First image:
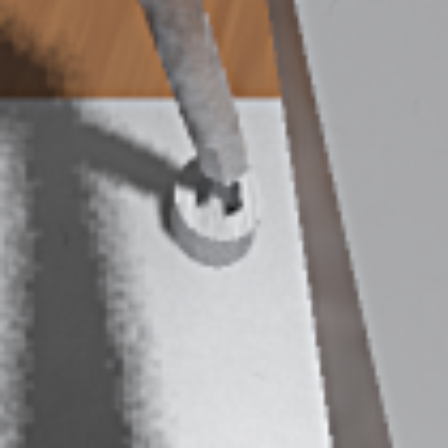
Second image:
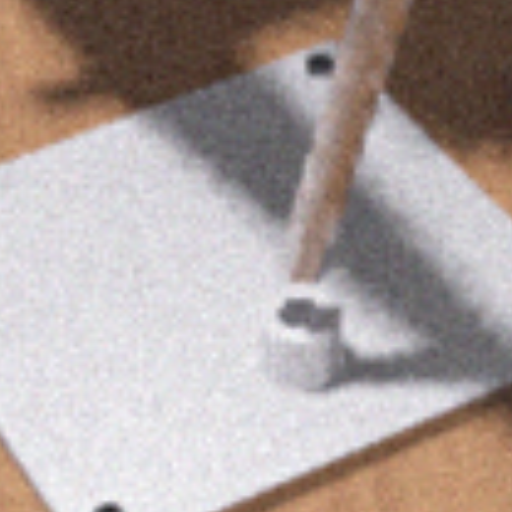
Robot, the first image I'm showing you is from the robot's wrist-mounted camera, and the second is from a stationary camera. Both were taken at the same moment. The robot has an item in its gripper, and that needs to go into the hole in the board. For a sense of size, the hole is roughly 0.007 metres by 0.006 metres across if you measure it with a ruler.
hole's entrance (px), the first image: (218, 194)
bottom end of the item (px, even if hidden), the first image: (225, 162)
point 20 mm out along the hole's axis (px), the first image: (234, 123)
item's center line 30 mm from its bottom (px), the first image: (181, 31)
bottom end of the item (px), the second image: (299, 273)
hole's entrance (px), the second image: (299, 313)
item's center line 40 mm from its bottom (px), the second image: (374, 25)
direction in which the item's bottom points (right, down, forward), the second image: [-0.18, 0.76, 0.62]
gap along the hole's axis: 8.1 mm
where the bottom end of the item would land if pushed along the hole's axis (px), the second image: (300, 317)
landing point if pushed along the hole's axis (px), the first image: (219, 189)
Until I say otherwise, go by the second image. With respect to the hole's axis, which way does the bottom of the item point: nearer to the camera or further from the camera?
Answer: nearer
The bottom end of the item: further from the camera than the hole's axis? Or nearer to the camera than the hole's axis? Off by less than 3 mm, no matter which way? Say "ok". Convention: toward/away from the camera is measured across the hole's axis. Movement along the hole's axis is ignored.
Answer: ok
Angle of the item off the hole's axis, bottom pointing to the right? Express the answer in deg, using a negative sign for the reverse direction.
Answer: -15
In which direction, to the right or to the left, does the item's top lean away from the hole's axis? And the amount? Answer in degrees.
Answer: right, 15°
